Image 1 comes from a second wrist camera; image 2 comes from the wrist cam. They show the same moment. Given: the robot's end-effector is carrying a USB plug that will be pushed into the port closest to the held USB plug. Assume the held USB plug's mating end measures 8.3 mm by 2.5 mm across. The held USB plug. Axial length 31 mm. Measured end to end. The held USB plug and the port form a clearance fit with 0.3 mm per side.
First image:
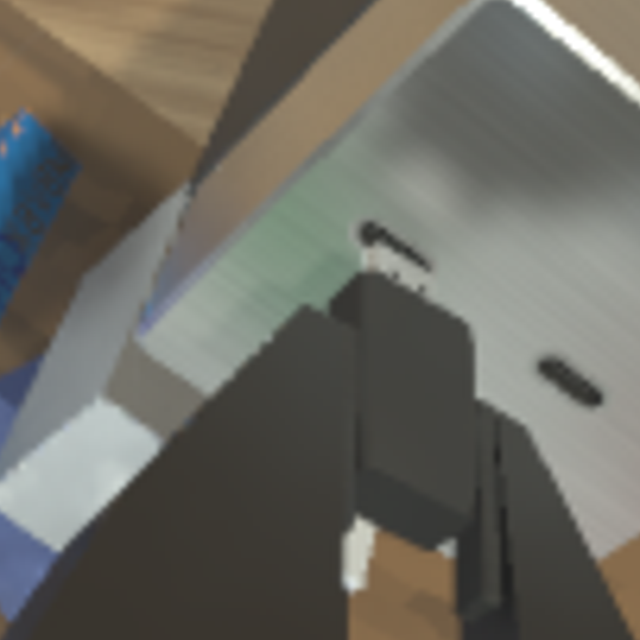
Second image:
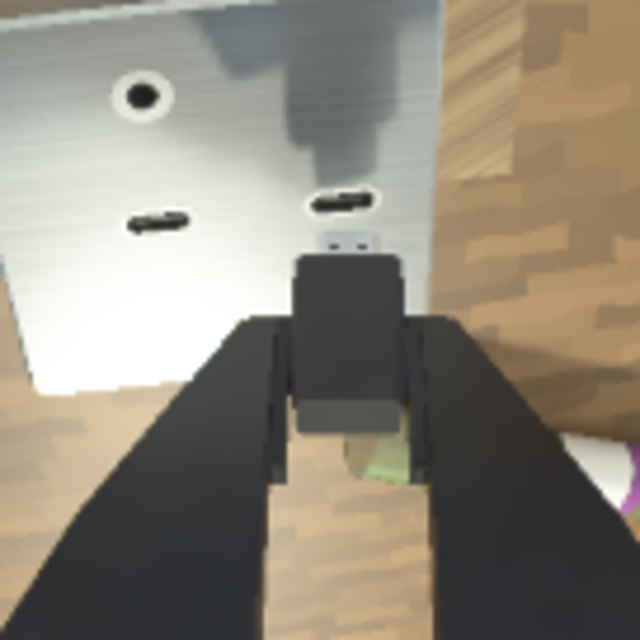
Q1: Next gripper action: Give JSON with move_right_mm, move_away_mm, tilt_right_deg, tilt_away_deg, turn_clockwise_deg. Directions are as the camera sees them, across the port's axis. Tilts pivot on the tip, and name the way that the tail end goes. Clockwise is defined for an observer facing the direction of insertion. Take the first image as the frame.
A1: {"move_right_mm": -1.1, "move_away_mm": 2.0, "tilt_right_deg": -10, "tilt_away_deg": -2, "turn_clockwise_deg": 0}
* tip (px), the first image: [400, 265]
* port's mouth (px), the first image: [393, 250]
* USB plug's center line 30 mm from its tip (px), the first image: [399, 498]
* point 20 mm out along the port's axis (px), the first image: [359, 380]
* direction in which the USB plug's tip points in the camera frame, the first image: [0.00, -0.67, 0.74]
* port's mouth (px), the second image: [342, 202]
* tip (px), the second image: [348, 236]
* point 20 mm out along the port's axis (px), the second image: [369, 301]
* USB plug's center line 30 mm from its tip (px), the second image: [348, 409]
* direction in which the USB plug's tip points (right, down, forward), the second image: [0.00, -0.67, 0.74]
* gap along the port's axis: 5 mm
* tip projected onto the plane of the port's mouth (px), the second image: [342, 215]
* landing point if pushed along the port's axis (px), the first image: [407, 238]

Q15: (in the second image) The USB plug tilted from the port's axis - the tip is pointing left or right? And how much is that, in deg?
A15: right, 9.8 degrees

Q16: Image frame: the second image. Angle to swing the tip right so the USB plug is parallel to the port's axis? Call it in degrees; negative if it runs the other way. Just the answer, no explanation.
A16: -9.8

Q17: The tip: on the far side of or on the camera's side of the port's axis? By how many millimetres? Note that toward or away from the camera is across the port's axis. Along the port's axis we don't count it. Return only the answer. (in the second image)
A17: far side, 2 mm

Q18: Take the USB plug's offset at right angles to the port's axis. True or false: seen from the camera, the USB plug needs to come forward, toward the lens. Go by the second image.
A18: True
